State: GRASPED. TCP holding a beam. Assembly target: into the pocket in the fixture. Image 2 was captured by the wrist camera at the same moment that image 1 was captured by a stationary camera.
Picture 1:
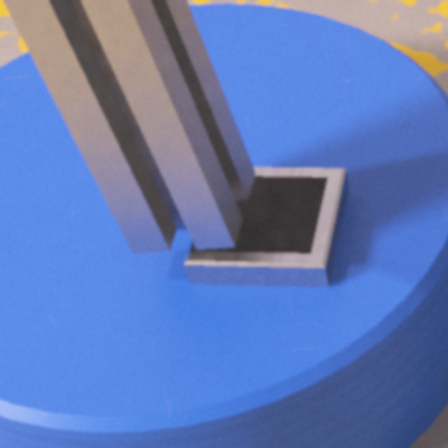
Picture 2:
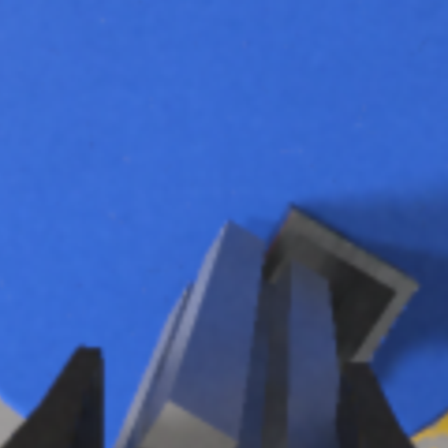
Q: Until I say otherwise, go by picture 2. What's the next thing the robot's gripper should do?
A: Tilt the beam's rear end 4° right and 6° away from the camera, pivoting on its tip. Move the beam 8.1 mm right and 5.4 mm away from the camera. Then guide it straight in.
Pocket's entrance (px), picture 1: [266, 213]
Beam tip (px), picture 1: [195, 212]
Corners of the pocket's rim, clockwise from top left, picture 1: [224, 175], [328, 176], [311, 253], [202, 251]
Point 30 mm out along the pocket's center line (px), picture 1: [225, 44]
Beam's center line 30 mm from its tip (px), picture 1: [117, 40]
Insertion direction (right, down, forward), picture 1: [0.07, 0.63, 0.77]
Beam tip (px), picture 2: [247, 298]
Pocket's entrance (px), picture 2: [317, 311]
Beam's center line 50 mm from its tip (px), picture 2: [228, 410]
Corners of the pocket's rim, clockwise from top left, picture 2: [298, 233], [397, 291], [334, 387], [236, 332]
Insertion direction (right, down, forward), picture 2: [-0.06, -0.37, 0.93]
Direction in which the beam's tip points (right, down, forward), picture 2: [0.04, -0.30, 0.95]
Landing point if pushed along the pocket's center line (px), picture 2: [246, 293]
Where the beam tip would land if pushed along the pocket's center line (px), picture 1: [198, 224]
